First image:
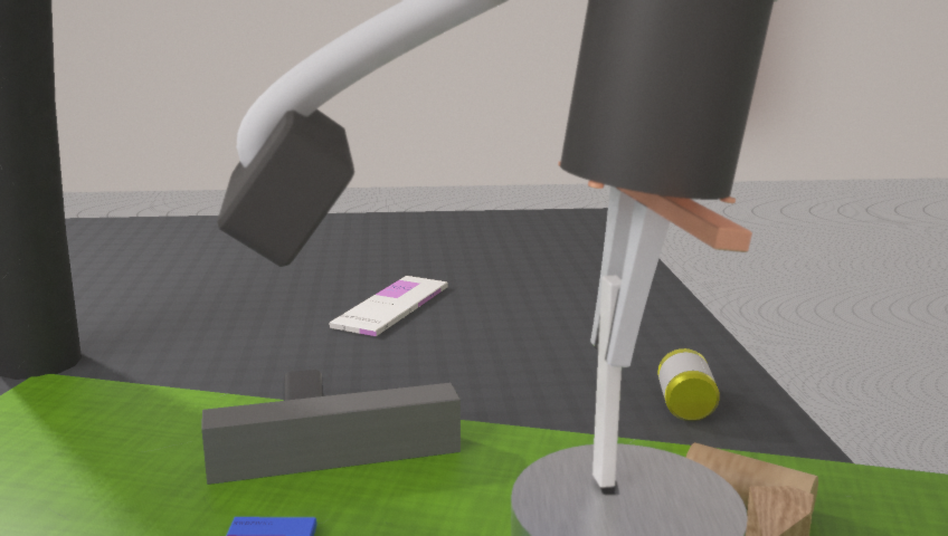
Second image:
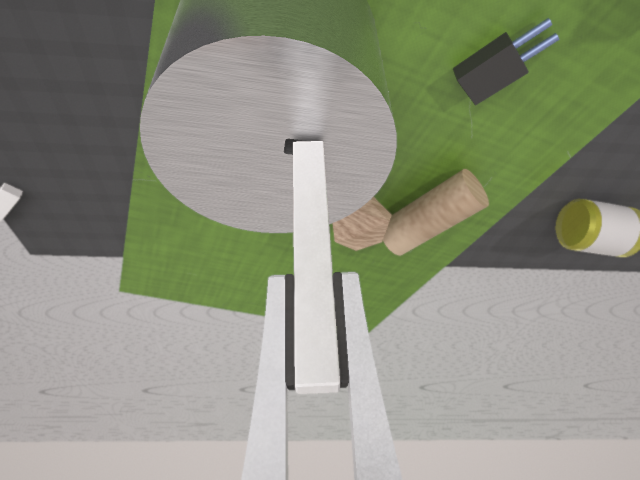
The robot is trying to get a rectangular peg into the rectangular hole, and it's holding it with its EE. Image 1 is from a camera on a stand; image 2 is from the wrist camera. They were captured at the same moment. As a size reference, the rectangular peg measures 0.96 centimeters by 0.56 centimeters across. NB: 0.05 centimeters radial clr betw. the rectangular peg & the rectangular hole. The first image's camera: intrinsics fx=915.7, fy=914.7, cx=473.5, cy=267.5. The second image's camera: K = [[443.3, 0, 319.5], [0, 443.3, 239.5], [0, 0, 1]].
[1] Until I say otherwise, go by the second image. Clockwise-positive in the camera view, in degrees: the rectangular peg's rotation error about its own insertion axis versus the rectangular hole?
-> -10°

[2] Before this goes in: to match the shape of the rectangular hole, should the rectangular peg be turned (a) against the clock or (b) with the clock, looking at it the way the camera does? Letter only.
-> b

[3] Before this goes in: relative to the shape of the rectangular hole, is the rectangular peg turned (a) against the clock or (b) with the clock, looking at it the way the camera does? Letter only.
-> a

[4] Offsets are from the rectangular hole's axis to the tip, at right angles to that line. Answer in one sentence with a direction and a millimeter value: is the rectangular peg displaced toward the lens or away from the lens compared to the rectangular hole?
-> It is displaced 1.5 mm toward the lens.

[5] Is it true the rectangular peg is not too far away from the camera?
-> Yes

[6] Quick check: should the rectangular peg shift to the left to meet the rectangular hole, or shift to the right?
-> It should shift to the left.

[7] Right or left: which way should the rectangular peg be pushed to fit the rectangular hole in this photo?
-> It should be pushed to the left.

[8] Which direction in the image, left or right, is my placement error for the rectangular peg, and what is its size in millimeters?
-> Right, 2.5 mm
